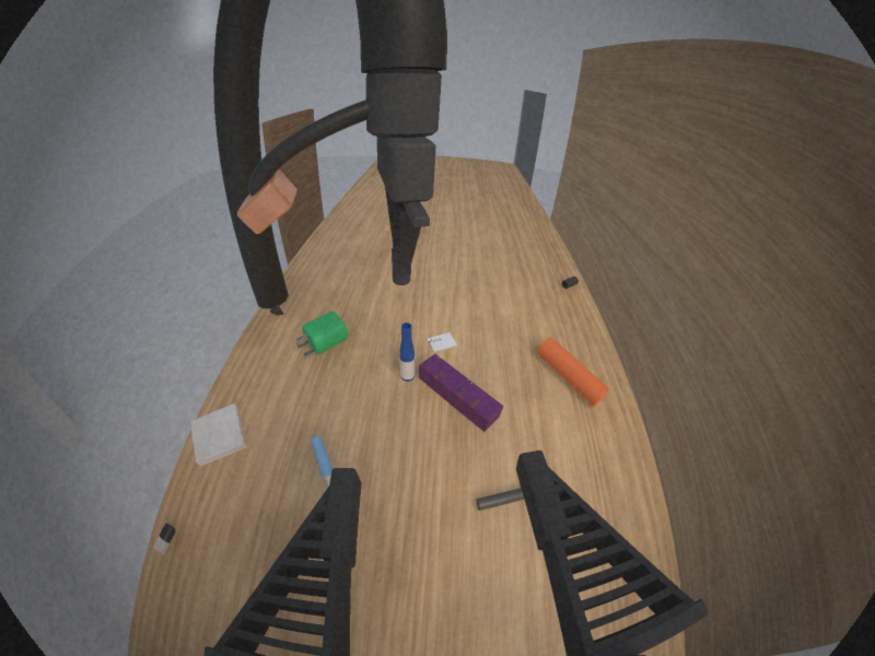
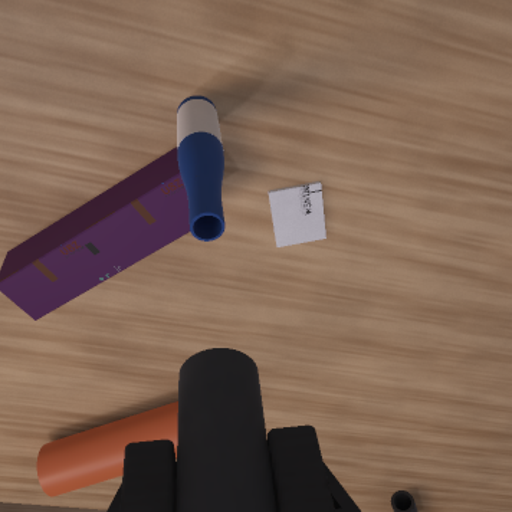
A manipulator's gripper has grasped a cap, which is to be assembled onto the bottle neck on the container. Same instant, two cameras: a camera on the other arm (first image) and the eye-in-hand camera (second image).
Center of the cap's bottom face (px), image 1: (401, 280)
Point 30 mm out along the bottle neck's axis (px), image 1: (406, 302)
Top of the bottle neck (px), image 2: (207, 227)
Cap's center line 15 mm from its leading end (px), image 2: (222, 443)
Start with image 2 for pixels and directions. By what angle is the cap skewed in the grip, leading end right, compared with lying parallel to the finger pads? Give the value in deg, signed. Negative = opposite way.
+2
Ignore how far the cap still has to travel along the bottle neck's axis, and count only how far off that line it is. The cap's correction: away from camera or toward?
Away from the camera.
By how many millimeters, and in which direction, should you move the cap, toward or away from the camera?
4.0 mm away from the camera
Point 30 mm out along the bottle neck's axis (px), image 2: (214, 299)
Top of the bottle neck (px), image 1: (406, 325)
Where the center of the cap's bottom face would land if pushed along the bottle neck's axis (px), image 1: (402, 326)
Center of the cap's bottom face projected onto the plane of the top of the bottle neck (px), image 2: (204, 216)
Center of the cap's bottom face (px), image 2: (218, 374)
